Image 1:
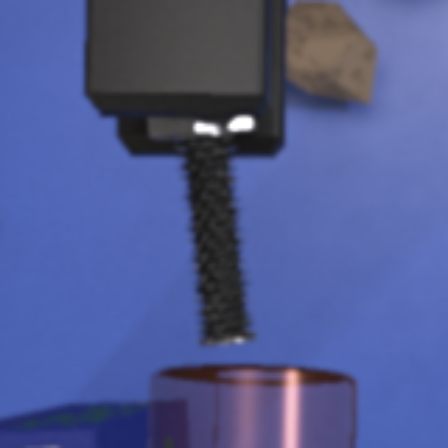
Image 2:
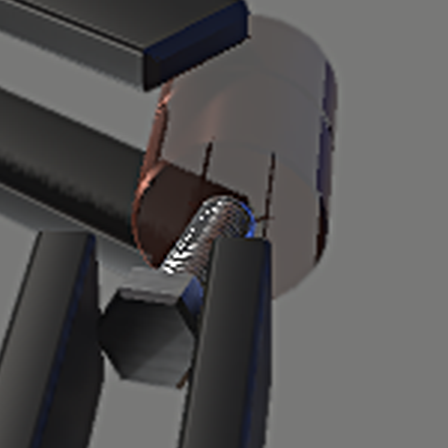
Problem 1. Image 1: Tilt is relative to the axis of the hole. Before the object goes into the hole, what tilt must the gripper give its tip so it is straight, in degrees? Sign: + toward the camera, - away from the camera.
+11°
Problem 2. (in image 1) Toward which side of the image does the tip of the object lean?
Right
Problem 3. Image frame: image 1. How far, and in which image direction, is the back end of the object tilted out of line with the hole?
7° to the left
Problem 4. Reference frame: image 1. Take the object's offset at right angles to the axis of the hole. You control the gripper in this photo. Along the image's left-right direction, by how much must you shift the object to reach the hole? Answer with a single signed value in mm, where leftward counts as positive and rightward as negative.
-2.2 mm
